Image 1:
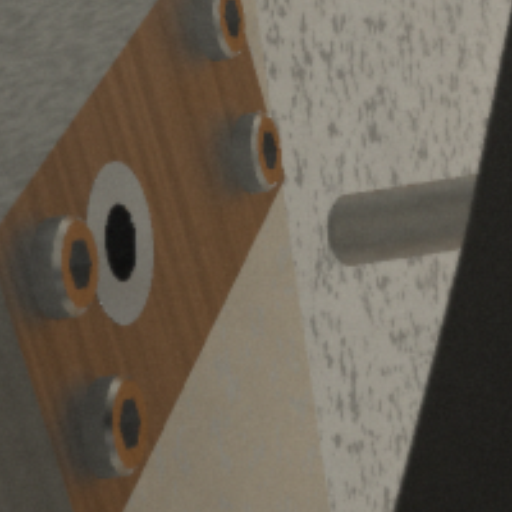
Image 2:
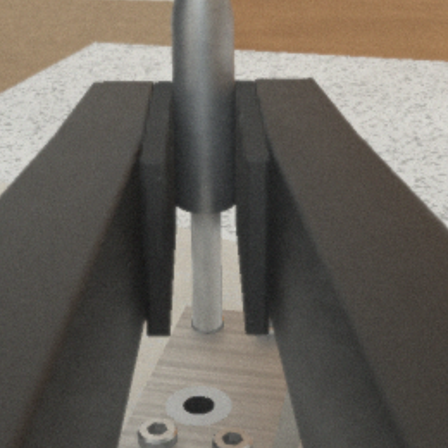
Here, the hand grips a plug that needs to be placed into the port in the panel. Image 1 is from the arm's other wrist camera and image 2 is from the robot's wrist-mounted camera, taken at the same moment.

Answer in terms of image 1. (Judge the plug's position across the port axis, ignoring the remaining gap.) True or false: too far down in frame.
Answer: True
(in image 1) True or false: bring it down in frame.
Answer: False
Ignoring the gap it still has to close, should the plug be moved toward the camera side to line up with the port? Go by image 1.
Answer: Yes
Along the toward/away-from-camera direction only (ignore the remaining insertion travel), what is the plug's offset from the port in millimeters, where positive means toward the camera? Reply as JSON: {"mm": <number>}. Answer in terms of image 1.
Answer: {"mm": -0.7}
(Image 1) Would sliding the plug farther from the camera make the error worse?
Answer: Yes
